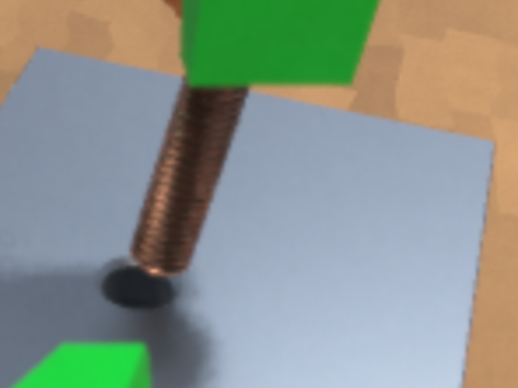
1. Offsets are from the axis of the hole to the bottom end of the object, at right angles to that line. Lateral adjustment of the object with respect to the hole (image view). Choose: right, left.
Left
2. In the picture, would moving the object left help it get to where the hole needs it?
Yes
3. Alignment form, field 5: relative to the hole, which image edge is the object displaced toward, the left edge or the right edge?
Right edge
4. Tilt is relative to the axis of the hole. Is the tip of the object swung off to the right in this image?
No.
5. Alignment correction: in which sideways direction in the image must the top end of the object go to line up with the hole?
Left
